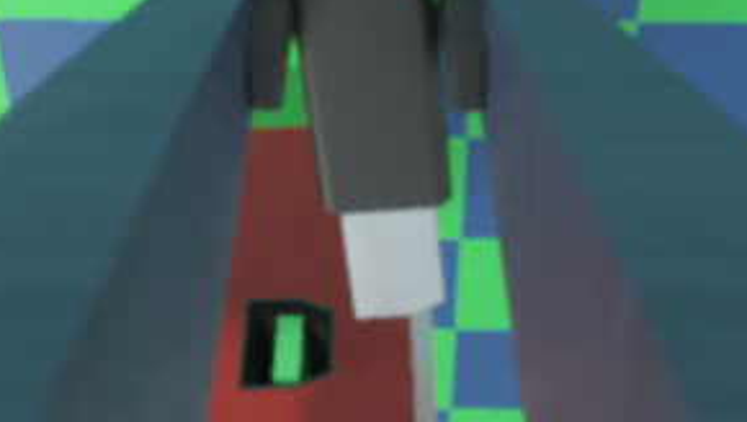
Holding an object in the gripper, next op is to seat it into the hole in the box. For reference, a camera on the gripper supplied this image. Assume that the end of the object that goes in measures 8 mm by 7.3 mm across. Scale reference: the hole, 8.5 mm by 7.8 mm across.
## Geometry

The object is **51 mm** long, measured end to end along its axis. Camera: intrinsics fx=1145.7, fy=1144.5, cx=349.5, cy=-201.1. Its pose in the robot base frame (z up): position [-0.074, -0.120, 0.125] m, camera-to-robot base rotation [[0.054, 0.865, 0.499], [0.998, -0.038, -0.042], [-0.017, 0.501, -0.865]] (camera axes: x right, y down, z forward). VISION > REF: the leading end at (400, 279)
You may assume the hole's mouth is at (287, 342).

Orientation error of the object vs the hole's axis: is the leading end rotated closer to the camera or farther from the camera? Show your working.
Leading end at (400, 279)
20 mm back along its center line: (376, 89)
If it were straight, that would be at (391, 109)
The difference has a component of 23.5 px farther from the camera
At about 9.34 px/mm, that's 23.5 / 9.34 = 2.5 mm
Its back end leans asin(2.5 / 20) = 7° that way, so its leading end points closer to the camera
Answer: Closer
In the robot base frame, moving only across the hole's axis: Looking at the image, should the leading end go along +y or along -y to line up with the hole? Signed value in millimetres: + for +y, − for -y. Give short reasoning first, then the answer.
Move right ≈ -10.4 mm, along [0.00, 0.99, -0.10]
Move farther from the camera ≈ 1.9 mm, along [0.00, -0.10, -0.99]
y: -10.4 × 0.99 + 1.9 × -0.1 = -10.5 mm
Answer: -10.5
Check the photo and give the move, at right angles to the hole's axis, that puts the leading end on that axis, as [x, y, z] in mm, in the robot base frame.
[0.0, -10.5, -0.8]
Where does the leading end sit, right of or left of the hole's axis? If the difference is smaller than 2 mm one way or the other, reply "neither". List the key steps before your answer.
Leading end at (400, 279), hole at (287, 342)
Gap along the axis ≈ 9.4 mm
Pushed straight in, it lands at (403, 348)
Its miss has a component of 114.8 px right
Scale that way ≈ 11.07 px/mm
Offset = 114.8 / 11.07 = 10.4 mm
Answer: Right
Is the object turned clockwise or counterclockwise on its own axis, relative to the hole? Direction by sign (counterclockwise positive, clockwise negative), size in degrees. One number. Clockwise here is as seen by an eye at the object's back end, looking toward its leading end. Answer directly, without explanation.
0
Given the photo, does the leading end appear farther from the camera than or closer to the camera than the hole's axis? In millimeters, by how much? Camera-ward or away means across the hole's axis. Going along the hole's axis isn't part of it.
1.9 mm closer
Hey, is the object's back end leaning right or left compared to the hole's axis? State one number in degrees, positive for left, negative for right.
3
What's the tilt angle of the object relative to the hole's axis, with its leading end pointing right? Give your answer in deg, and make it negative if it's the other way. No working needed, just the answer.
3
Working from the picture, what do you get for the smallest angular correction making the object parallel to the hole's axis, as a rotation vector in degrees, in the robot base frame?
[0, 7, -3]
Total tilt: 8°
